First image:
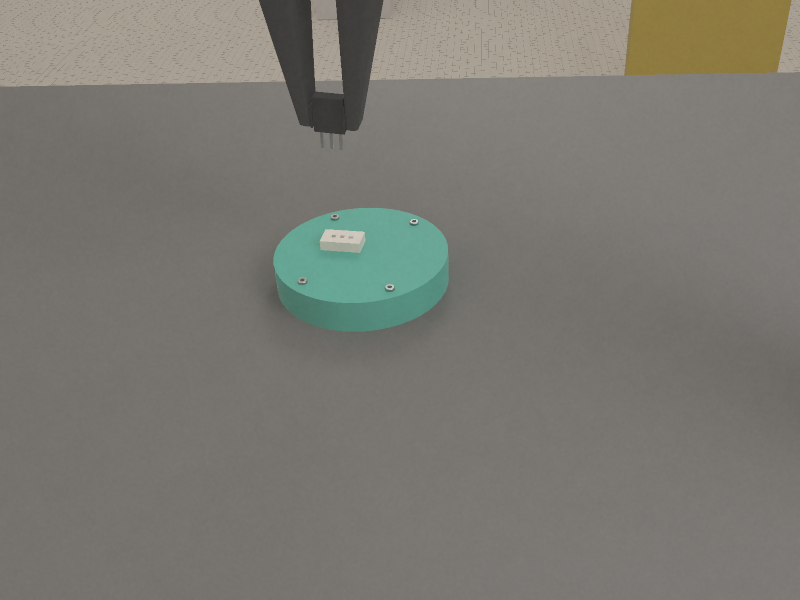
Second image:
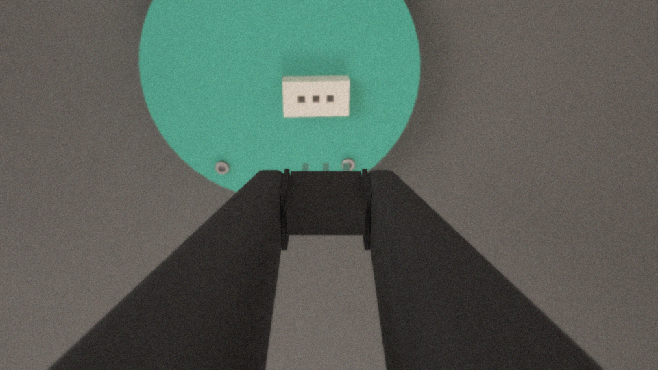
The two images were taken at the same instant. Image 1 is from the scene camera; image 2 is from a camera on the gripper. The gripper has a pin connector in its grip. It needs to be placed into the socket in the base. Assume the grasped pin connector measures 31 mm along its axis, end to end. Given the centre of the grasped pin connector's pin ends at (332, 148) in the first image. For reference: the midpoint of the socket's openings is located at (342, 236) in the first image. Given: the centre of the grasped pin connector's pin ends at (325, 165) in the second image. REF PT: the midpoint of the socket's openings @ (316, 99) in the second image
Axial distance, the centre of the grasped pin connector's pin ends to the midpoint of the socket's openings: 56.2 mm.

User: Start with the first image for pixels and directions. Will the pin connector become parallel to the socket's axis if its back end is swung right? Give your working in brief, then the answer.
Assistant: Tip at (332, 148)
30 mm back along its center line: (328, 97)
If it were straight, that would be at (326, 94)
The difference has a component of 1.7 px right
At about 1.97 px/mm, that's 1.7 / 1.97 = 0.9 mm
Its back end leans asin(0.9 / 30) = 2° that way, so its tip points left
Final answer: No
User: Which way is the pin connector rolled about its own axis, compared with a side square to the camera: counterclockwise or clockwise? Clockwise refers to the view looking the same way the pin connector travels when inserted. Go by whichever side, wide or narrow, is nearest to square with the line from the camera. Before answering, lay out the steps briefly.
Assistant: Across its tip, its midline runs from (321, 147) to (342, 149)
Square to the camera, that would run from (321, 148) to (343, 147)
So it's rolled about 17° clockwise
Final answer: Clockwise
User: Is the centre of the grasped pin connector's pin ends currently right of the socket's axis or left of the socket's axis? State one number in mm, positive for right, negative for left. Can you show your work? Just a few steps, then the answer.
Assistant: Tip at (332, 148), socket at (342, 236)
Gap along the axis ≈ 56.2 mm
Pushed straight in, it lands at (341, 238)
Its miss has a component of 1.1 px left
Scale that way ≈ 1.77 px/mm
Offset = 1.1 / 1.77 = 0.6 mm
Final answer: -0.6
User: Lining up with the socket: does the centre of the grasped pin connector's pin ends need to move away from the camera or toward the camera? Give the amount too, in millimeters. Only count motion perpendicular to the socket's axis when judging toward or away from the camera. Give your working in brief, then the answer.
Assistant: The first image: tip at (332, 148), socket at (342, 236)
The second image: tip at (325, 165), socket at (316, 99)
Let g be the gap along the axis, d the offset away from the first image's camera, and s the offset to the right in the first image
s ≈ -0.6 mm
In the first image it looks 46.7 mm out along the axis: 0.85 g + 0.52 d = 46.7
In the second image it looks 16.8 mm out along the axis: 0.34 g + 0.92 d + 0.18 s = 16.8
Solving: g = 56.5 mm, d = -2.5 mm
Final answer: Away, 2.5 mm
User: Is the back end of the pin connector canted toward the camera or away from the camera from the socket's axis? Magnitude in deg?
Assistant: Toward, 7 degrees
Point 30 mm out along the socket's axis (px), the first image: (337, 189)
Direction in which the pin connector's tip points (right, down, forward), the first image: [0.01, 0.74, 0.67]
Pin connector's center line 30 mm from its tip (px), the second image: (325, 219)
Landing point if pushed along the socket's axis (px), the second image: (315, 92)
